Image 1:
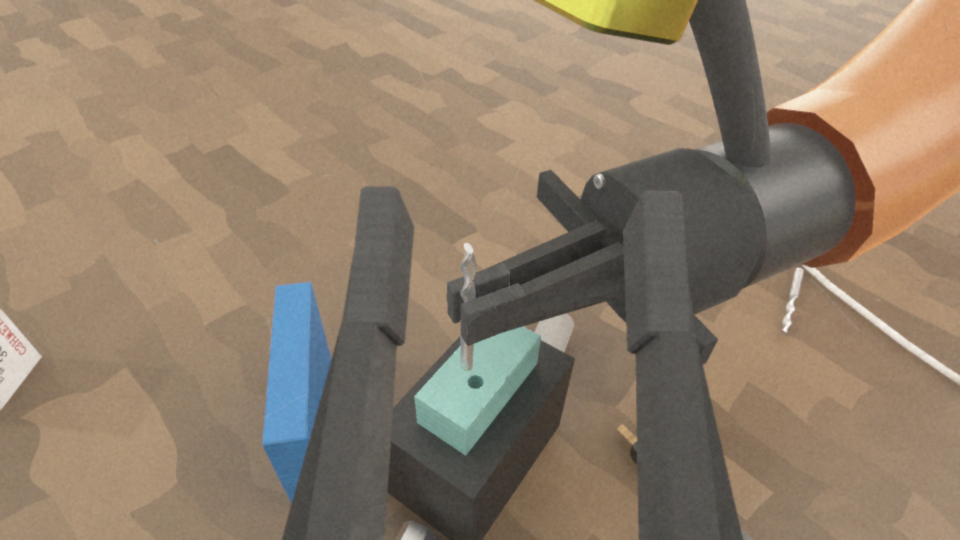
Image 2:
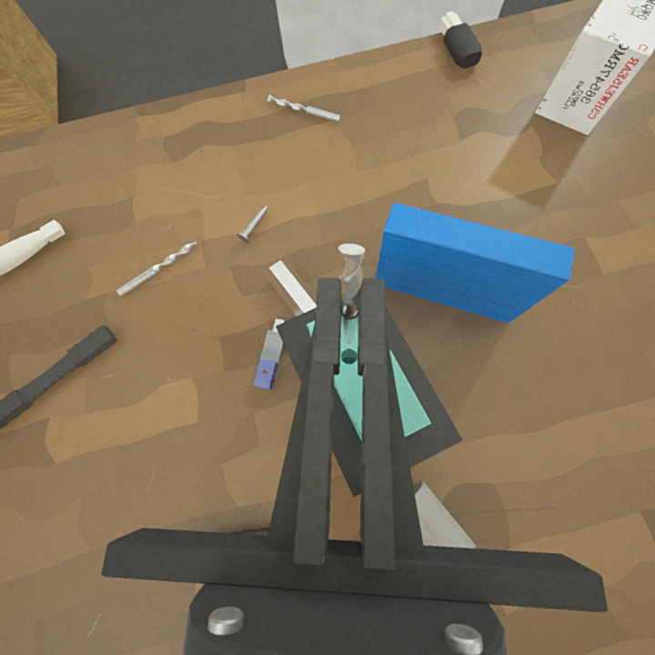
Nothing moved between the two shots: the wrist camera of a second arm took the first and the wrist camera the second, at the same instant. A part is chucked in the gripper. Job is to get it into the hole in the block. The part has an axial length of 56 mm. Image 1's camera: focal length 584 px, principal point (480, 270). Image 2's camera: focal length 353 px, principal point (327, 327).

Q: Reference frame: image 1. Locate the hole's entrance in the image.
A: (475, 381)
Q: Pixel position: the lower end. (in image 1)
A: (467, 366)
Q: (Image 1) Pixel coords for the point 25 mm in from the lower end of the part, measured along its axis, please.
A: (467, 319)
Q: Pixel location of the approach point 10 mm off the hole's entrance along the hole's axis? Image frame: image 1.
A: (476, 365)
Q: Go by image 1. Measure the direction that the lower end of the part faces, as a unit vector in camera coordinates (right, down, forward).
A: [-0.02, 0.70, 0.71]
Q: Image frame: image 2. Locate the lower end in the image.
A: (349, 337)
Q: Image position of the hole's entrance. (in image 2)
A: (349, 356)
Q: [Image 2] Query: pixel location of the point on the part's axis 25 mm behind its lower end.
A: (350, 310)
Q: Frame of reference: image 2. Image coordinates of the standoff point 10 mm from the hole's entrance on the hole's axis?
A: (349, 349)
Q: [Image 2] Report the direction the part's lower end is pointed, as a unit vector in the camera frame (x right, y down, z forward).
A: [0.05, 0.30, 0.95]
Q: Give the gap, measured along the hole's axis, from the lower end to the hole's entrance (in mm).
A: 11.4
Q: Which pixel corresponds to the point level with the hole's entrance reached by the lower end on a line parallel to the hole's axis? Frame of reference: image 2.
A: (349, 346)
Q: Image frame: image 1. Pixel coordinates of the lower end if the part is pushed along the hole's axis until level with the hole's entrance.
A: (466, 385)
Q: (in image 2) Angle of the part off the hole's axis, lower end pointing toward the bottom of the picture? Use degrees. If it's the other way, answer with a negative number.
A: 0.0
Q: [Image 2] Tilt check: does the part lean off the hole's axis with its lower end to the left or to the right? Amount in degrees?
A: 0.0°
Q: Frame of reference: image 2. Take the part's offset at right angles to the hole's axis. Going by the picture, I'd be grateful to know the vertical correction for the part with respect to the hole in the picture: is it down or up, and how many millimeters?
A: Down, 3.6 mm
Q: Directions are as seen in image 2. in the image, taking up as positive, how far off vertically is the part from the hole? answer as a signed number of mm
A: +3.6 mm
